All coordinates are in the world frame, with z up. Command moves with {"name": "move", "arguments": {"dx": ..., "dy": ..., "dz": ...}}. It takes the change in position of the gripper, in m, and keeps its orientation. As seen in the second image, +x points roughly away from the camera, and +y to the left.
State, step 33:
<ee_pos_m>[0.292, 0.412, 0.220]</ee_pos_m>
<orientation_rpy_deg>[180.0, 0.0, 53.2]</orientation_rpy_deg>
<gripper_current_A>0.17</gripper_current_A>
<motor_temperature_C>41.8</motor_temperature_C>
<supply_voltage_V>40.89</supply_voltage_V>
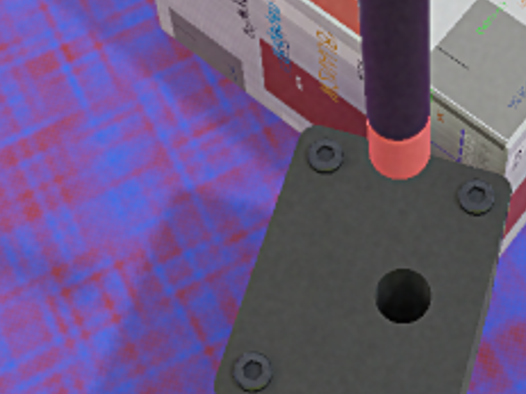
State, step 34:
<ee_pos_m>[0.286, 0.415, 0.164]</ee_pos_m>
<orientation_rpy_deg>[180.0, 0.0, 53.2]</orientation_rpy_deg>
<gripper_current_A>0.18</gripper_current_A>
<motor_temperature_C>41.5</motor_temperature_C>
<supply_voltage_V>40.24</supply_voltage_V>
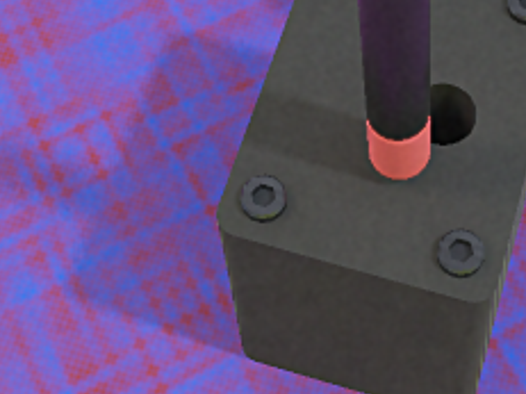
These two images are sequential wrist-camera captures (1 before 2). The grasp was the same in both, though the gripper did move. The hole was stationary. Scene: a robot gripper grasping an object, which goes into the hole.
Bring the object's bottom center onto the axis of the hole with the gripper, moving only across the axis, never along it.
{"name": "move", "arguments": {"dx": 0.007, "dy": -0.005, "dz": 0.000}}

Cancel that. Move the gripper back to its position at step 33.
{"name": "move", "arguments": {"dx": 0.006, "dy": -0.003, "dz": 0.056}}
